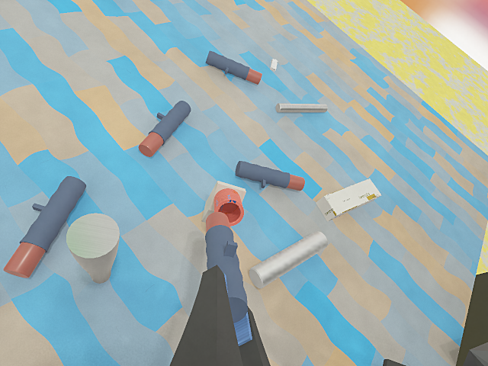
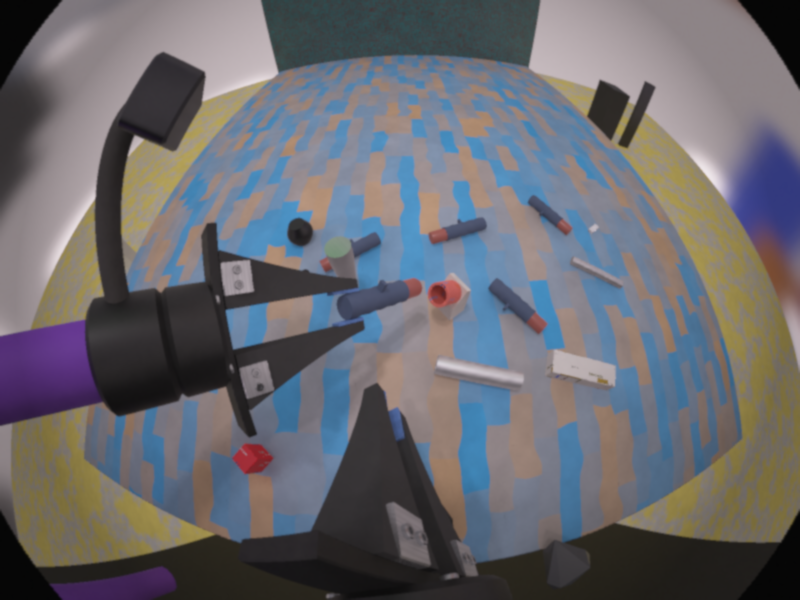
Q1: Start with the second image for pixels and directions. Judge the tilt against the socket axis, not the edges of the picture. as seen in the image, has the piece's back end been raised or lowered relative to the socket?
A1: it's been lowered.

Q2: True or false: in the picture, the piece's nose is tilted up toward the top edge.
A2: True

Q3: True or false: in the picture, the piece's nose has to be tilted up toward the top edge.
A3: False

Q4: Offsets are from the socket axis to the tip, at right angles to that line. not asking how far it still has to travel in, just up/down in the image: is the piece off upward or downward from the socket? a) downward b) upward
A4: b

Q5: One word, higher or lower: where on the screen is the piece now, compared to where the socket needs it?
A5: higher

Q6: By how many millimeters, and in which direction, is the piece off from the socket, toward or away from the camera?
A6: 5.5 mm away from the camera

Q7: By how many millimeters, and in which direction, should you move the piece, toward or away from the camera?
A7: 5.5 mm toward the camera
